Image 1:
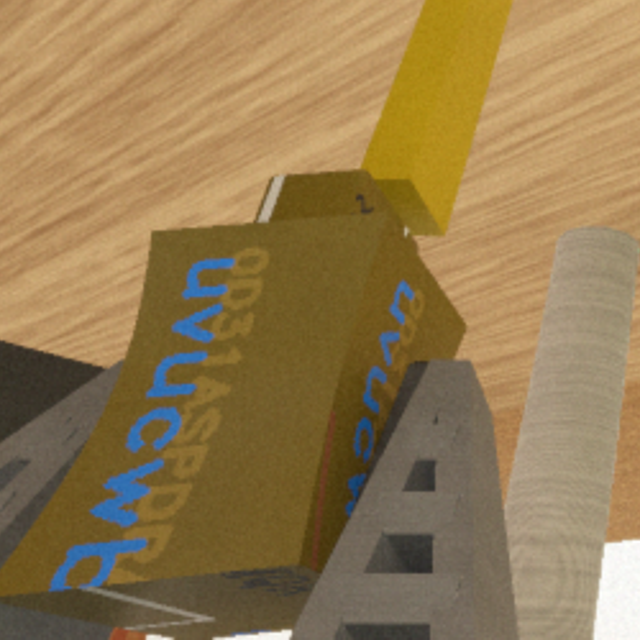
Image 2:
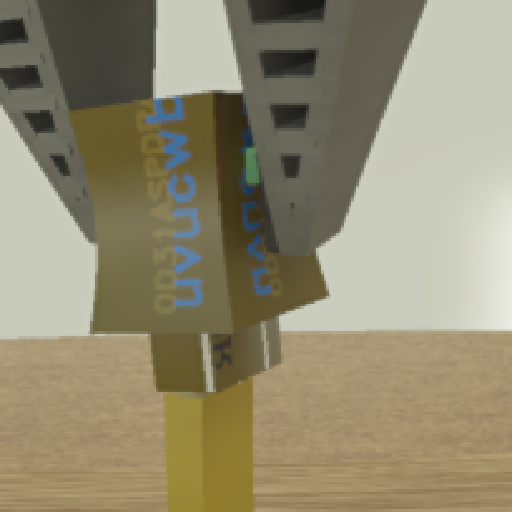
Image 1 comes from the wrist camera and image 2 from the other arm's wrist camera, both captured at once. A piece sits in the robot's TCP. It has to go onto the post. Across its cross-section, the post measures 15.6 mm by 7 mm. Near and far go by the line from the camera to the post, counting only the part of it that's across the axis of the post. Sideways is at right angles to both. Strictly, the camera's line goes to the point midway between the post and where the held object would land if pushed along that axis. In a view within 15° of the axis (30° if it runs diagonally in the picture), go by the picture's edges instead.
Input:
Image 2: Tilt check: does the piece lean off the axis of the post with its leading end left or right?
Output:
right
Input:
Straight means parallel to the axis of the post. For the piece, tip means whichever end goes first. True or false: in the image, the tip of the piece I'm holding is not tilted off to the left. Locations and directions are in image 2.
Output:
True
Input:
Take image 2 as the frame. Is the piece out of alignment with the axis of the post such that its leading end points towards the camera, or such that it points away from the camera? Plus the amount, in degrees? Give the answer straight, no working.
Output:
2° towards
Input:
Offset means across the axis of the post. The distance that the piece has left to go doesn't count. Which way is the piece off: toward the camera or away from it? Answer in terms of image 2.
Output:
Toward the camera, 6 mm.
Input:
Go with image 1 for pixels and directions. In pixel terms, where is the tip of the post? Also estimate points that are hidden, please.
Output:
(402, 209)
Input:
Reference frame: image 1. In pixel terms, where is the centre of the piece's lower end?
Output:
(350, 213)
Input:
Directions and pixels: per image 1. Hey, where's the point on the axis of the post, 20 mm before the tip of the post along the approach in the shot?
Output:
(351, 362)
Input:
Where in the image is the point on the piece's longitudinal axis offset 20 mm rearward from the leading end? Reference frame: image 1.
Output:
(303, 372)
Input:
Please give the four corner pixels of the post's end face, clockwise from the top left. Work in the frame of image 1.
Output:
(355, 179), (410, 179), (445, 236), (395, 235)
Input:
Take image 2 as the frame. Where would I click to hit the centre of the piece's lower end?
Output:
(221, 376)
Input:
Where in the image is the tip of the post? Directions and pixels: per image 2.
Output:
(209, 385)
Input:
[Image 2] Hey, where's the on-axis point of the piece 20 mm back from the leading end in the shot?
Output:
(208, 245)
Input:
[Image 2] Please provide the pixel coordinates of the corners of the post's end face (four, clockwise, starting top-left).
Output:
(163, 393), (216, 373), (253, 377), (201, 398)
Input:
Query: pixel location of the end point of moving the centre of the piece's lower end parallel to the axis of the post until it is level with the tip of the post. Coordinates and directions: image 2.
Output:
(221, 393)
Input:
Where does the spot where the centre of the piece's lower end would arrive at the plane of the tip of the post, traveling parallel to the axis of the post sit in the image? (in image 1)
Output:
(357, 194)
